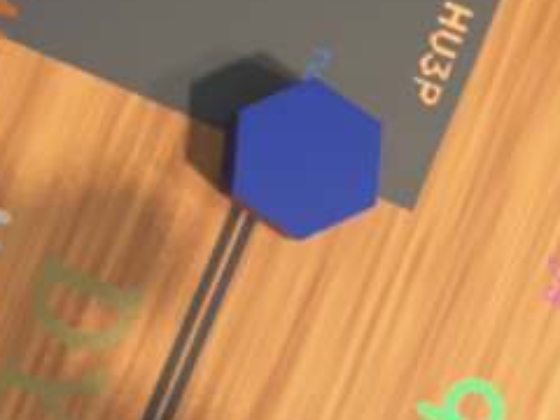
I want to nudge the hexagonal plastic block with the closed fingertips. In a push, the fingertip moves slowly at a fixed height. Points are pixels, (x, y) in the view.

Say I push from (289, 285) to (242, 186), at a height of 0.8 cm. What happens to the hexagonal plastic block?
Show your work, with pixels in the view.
In the view, it goes mostly up.
The center of mass is at (298, 159).
The push's line passes left of the center of mass.
Pushing up, left of the center of mass, turns it clockwise.
Answer: It slides, and turns clockwise by about 20° (seen from above).
